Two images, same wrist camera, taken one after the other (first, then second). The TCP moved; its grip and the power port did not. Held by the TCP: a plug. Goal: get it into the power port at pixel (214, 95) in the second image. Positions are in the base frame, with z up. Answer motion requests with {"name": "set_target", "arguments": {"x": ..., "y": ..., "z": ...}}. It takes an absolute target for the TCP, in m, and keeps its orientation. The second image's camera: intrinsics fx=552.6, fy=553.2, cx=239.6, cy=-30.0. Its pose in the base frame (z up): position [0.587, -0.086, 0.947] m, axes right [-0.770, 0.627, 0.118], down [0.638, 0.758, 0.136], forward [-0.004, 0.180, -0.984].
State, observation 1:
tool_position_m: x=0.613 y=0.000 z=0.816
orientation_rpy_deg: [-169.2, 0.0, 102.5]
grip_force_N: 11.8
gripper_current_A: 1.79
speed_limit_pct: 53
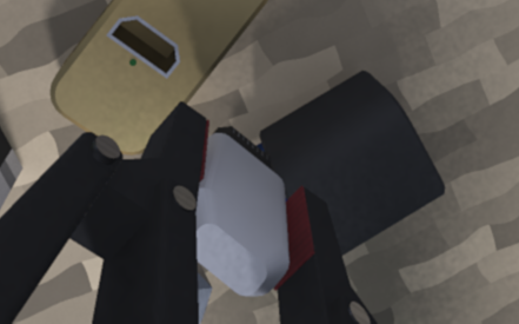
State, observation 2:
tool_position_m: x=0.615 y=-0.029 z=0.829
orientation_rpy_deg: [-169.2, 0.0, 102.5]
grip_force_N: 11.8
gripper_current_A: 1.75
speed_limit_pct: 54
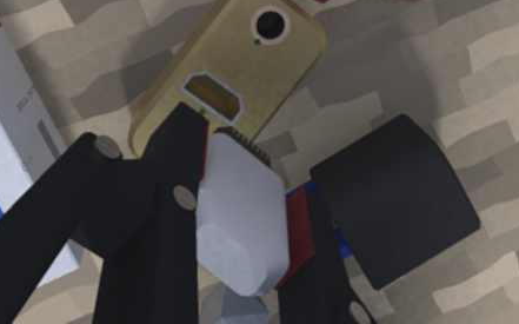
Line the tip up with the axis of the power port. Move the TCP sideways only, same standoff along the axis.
{"name": "set_target", "arguments": {"x": 0.616, "y": -0.037, "z": 0.829}}

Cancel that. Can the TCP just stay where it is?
{"name": "set_target", "arguments": {"x": 0.615, "y": -0.029, "z": 0.829}}

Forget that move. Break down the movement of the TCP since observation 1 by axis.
x=0.002 y=-0.029 z=0.013
